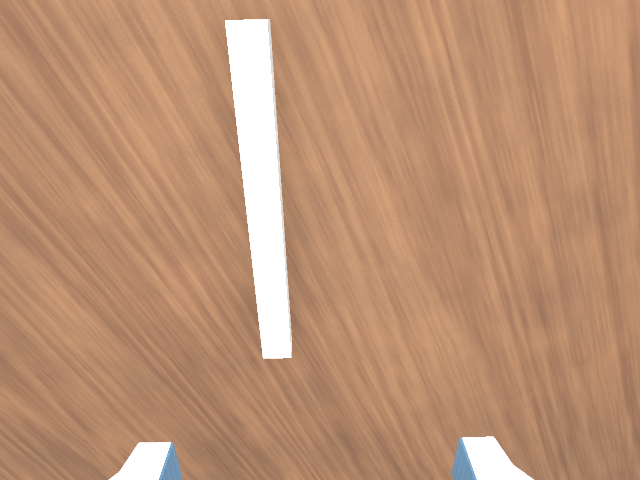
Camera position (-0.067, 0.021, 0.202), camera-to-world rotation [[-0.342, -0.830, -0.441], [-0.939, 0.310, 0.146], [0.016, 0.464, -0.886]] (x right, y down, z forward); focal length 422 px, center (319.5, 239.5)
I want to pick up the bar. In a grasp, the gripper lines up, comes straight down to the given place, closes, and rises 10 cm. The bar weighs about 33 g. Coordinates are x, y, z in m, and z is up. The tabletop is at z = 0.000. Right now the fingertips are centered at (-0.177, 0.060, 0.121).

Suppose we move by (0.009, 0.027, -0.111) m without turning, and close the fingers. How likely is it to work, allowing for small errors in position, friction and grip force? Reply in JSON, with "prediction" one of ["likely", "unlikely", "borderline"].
{"prediction": "borderline"}

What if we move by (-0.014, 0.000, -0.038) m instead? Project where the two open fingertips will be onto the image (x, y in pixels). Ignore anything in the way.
(223, 392) and (433, 389)

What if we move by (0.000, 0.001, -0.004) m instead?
(180, 450) and (450, 445)

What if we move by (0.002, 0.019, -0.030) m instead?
(150, 393) and (378, 390)

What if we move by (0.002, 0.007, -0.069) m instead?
(205, 318) and (392, 315)

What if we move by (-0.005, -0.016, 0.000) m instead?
(235, 458) and (511, 453)
